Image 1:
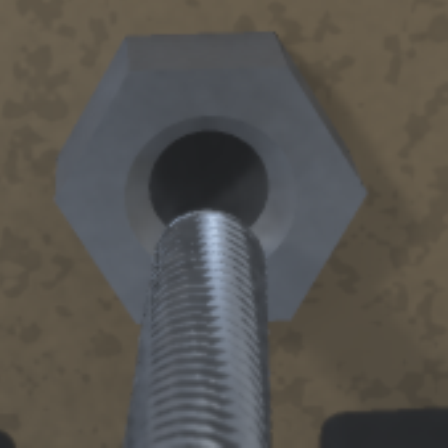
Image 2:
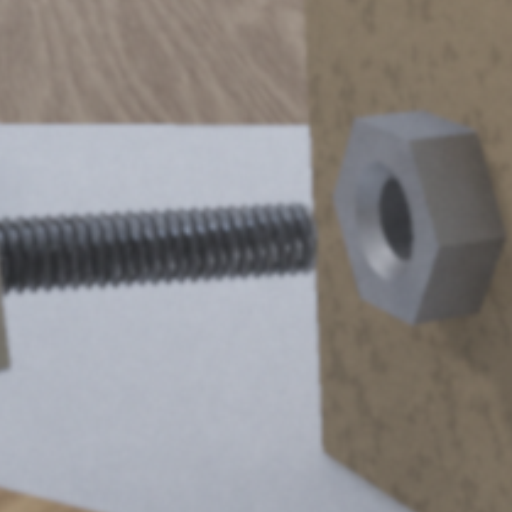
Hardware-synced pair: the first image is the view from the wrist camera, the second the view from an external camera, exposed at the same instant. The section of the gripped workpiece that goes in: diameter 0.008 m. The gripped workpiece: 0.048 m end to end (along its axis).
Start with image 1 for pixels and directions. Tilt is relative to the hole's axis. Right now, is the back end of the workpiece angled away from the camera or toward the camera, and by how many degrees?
Toward the camera, 4.0 degrees
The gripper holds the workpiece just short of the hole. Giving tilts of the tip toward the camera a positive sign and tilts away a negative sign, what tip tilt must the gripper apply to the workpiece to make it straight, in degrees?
+4.0°
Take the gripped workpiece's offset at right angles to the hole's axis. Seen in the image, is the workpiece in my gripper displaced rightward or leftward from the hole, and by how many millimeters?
Leftward, 1 mm
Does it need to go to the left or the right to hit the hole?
right
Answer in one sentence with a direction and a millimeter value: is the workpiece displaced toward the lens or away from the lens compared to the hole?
It is displaced 1 mm away from the lens.
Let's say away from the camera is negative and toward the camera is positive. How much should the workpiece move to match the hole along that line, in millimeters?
+1 mm
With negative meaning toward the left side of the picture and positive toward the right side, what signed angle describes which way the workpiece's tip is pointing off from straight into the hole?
+5.2°
